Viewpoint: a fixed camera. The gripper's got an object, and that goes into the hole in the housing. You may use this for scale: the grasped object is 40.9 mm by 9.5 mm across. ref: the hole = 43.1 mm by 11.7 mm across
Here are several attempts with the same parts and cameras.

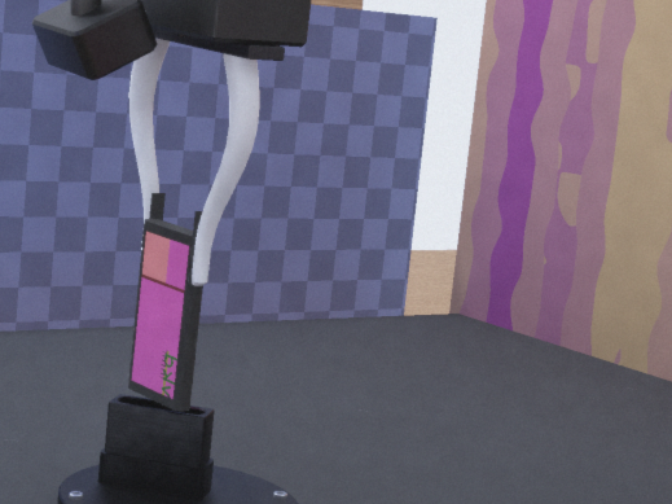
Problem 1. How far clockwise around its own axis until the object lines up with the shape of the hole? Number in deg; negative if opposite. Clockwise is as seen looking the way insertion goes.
-33
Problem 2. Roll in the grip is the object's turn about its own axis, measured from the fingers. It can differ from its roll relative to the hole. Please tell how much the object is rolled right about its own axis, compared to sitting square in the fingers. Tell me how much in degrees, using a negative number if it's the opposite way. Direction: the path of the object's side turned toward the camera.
11
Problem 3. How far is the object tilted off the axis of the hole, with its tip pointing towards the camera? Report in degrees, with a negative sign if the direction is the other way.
-3
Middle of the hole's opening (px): (161, 405)

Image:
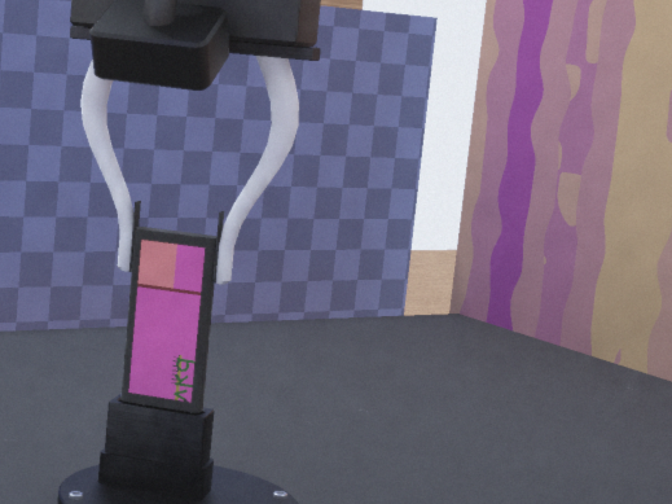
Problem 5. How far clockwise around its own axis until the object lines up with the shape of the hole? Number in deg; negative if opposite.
0
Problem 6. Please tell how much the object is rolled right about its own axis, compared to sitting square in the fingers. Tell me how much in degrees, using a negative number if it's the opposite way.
0
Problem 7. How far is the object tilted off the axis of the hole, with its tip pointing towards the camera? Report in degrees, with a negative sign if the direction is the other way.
0
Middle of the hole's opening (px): (161, 405)

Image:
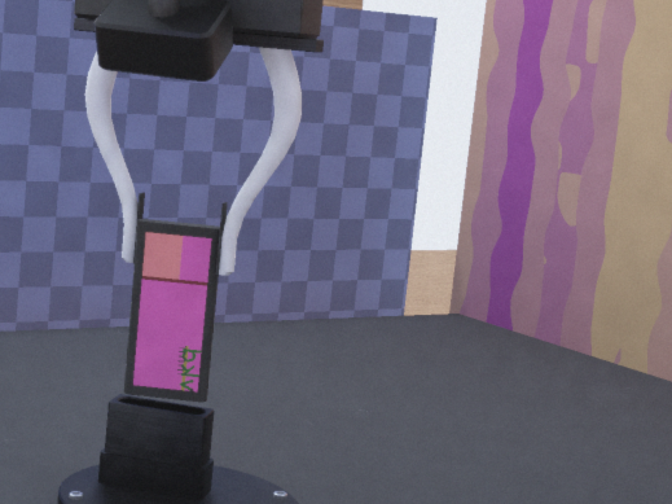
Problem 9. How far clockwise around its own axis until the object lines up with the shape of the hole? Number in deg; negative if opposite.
11
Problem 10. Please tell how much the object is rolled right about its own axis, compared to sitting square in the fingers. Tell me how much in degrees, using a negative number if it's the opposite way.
11
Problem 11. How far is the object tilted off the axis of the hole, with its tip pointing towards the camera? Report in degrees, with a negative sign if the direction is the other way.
0
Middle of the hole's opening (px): (161, 405)

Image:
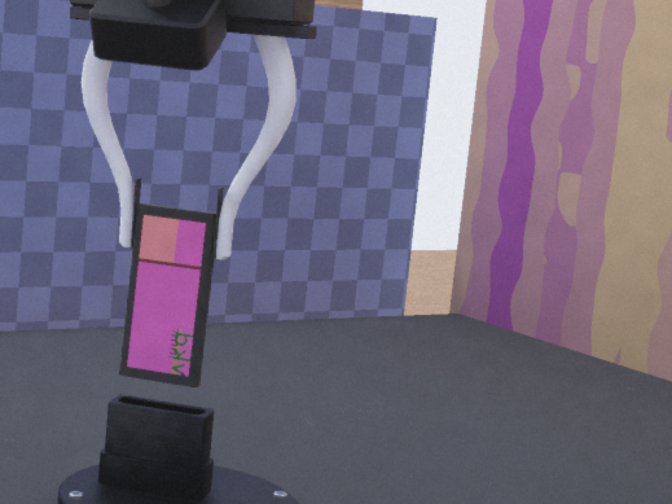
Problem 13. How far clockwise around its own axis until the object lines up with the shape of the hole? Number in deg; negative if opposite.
0
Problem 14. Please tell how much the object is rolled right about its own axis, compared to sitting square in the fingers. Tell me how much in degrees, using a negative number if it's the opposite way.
0
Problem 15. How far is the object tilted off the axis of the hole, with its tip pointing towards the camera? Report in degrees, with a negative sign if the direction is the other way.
3
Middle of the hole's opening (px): (161, 405)

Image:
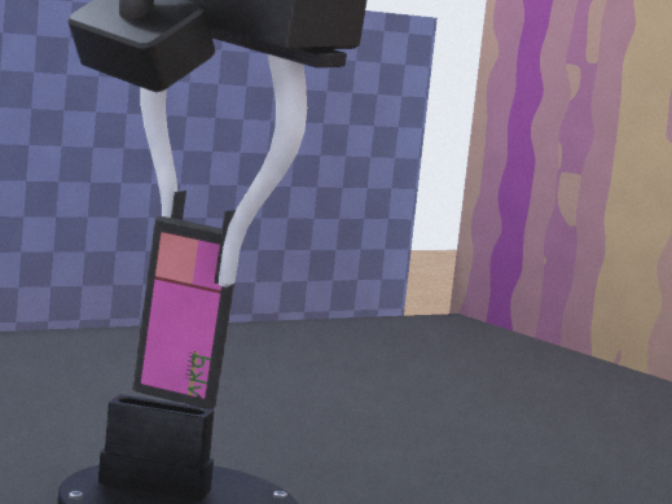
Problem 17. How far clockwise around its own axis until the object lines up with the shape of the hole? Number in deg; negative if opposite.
1
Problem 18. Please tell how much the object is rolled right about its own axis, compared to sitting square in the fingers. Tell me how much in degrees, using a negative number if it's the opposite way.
29
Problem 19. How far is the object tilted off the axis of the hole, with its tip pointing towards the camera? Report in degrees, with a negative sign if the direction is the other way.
-8
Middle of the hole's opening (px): (161, 405)
